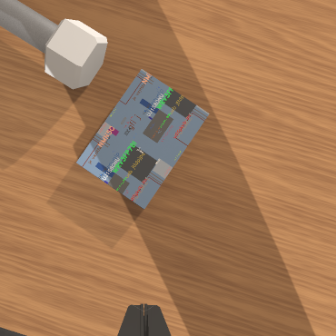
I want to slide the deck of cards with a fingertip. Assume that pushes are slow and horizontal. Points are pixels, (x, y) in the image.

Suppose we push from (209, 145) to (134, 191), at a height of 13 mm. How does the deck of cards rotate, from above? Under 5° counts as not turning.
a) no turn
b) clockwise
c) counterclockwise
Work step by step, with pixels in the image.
In the image, it goes mostly left.
The center of mass is at (142, 140).
The push's line passes below the center of mass.
Pushing left, below the center of mass, turns it clockwise.
Answer: b
